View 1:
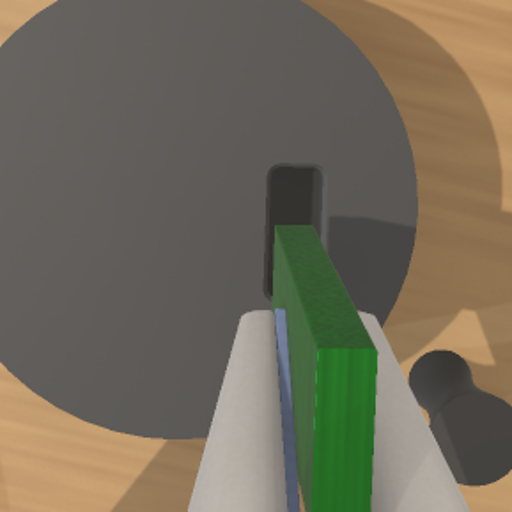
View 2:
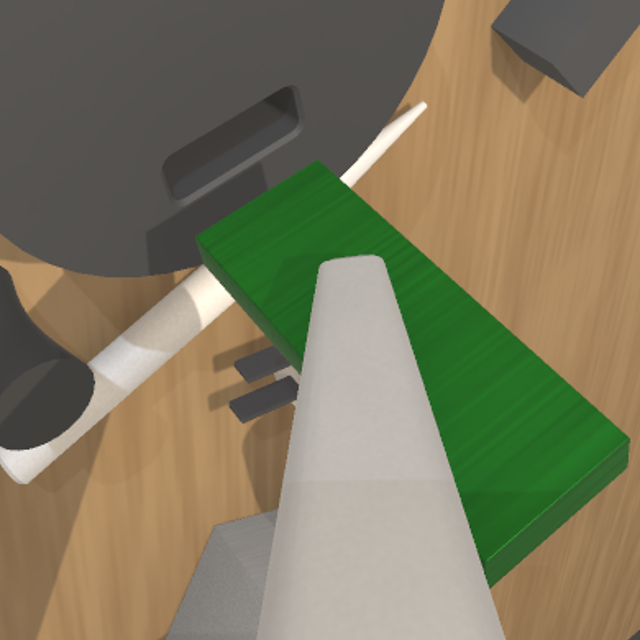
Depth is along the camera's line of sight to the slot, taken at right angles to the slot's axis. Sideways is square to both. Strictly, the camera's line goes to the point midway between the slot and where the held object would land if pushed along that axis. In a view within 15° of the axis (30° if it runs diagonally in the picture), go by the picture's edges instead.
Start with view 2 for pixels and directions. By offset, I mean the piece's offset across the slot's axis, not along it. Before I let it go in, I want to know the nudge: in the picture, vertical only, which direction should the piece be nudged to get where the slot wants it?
Up
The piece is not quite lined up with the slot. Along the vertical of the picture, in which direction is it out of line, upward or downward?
Downward
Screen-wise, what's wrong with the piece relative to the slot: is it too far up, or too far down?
It's too far down on the screen.
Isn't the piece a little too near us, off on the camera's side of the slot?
Yes
